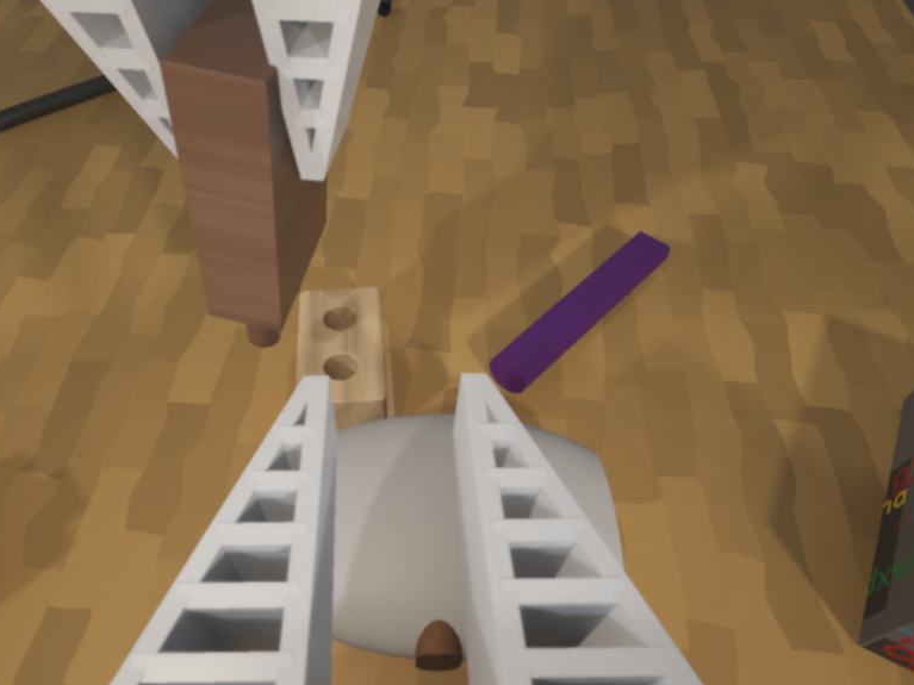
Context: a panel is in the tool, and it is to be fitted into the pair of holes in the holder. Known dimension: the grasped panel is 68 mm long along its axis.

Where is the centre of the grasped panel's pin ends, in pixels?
(275, 312)

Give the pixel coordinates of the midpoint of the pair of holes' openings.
(340, 340)

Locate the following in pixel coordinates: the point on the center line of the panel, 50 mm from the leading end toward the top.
(261, 121)

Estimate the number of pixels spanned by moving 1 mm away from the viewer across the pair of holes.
2.9

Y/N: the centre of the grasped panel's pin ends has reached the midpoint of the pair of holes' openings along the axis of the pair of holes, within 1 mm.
No

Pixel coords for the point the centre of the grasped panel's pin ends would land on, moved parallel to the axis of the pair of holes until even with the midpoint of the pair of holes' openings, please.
(282, 342)

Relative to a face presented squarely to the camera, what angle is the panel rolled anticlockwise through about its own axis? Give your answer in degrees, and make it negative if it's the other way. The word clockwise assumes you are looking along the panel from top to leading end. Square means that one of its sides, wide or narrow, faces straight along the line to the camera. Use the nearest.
-20

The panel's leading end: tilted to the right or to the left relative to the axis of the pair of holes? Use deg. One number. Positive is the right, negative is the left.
-7

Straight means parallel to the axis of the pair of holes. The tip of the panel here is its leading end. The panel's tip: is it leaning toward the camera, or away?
away

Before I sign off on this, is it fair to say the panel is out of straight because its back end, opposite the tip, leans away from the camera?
No

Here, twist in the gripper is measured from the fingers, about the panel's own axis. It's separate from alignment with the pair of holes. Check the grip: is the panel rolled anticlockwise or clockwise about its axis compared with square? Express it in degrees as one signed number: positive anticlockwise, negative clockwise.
0

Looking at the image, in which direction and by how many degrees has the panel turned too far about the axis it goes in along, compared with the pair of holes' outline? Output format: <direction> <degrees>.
clockwise 15
